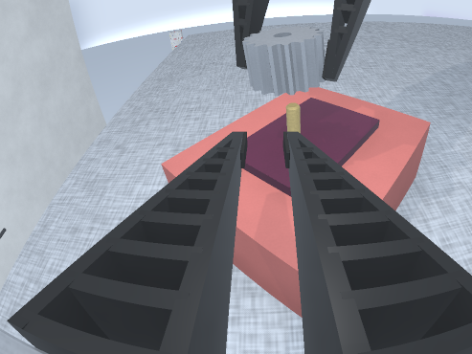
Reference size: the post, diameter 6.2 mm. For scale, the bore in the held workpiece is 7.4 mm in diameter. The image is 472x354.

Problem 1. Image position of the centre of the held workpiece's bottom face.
(288, 79)

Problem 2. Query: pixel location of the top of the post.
(292, 104)

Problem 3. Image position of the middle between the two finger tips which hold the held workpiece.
(284, 73)

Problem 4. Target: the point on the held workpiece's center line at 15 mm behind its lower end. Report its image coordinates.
(283, 45)

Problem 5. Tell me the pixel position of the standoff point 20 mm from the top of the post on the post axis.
(290, 61)

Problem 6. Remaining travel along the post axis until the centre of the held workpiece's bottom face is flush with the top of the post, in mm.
12.3 mm

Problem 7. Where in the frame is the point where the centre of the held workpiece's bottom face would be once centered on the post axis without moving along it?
(291, 79)

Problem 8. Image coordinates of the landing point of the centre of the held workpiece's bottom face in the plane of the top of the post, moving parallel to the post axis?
(289, 104)

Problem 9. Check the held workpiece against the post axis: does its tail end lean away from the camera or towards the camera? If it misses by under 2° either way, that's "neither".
neither

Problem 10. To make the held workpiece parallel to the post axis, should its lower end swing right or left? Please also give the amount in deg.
Left, 3°

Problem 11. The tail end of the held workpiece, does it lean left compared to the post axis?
Yes
